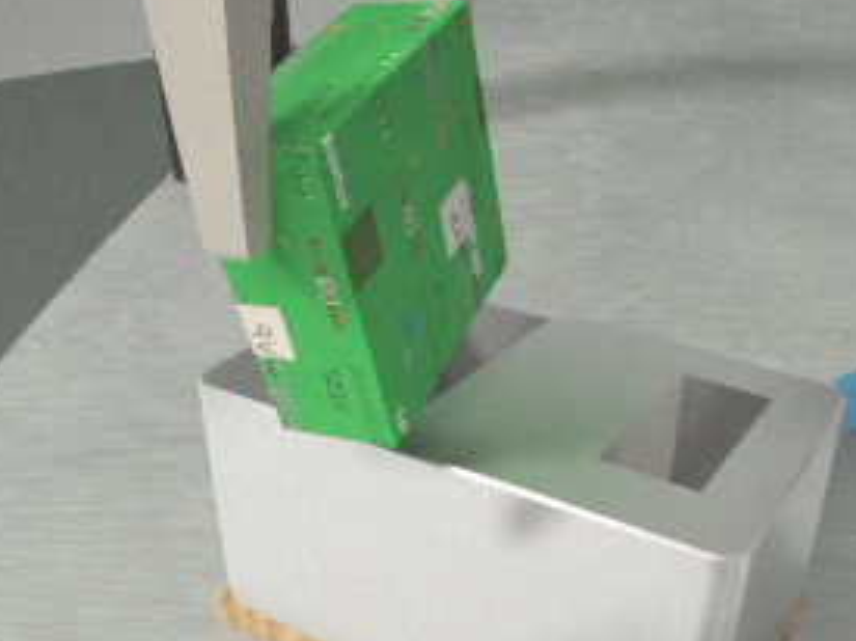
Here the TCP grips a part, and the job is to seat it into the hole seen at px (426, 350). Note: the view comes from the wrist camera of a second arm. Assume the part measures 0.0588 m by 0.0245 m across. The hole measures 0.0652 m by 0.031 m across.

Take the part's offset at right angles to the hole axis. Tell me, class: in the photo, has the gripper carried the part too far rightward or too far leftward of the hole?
It has carried it too far leftward.
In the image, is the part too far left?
Yes
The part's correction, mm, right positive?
5.1 mm
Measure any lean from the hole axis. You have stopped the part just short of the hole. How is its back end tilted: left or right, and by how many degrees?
Left, 10°
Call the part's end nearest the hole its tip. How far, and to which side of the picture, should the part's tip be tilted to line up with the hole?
10° to the left
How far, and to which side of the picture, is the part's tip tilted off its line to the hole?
10° to the right
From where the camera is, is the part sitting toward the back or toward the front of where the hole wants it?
front
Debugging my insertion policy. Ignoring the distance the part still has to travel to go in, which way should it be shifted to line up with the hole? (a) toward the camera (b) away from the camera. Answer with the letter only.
b
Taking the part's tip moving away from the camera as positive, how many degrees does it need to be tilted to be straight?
-14°
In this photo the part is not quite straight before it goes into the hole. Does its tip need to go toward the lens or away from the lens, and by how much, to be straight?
Toward the lens, 14°
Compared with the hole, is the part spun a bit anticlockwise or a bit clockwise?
anticlockwise
